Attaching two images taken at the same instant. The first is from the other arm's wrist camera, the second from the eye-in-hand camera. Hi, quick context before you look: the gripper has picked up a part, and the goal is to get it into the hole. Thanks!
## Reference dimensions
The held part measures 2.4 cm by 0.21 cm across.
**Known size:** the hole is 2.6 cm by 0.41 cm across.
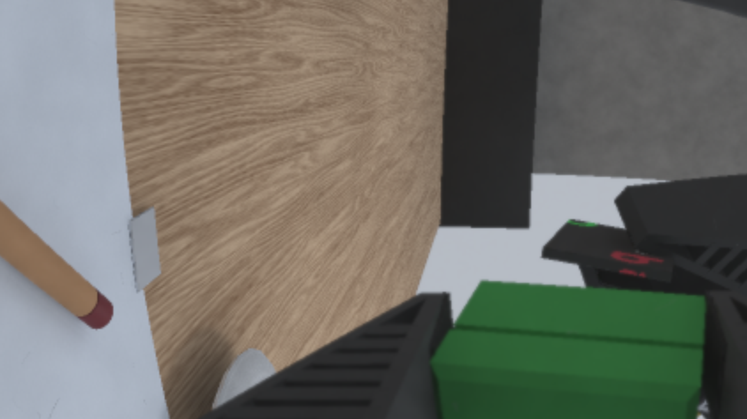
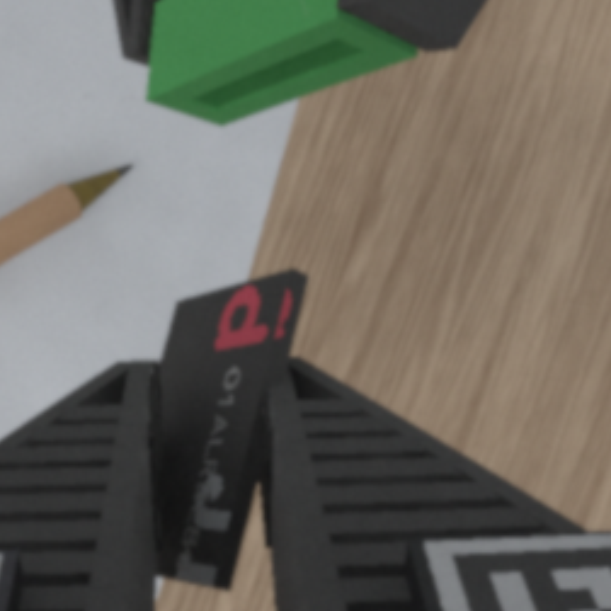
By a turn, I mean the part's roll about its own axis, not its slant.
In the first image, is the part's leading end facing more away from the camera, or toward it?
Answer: toward

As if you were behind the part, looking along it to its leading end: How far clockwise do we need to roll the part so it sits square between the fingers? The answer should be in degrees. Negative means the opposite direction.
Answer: -31
